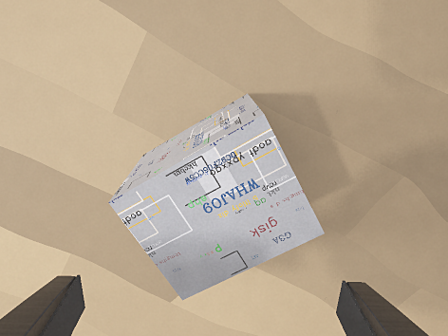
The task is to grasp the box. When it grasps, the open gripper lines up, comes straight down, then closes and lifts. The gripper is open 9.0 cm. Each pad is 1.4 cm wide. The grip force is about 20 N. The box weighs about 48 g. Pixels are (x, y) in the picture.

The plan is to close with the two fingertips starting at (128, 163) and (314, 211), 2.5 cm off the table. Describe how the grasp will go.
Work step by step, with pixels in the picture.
Way in: clear.
The fingers overlap it by 3.9 cm from their tips.
Width at the pads: 7.7 cm
Once gripped, the pads press on it about 5° from head-on.
Weight: about 48 g
Center of mass: (217, 187), 0.3 cm horizontally from the middle of where it's gripped
The pads can hold that.
Answer: It's held firmly, and lifts cleanly.
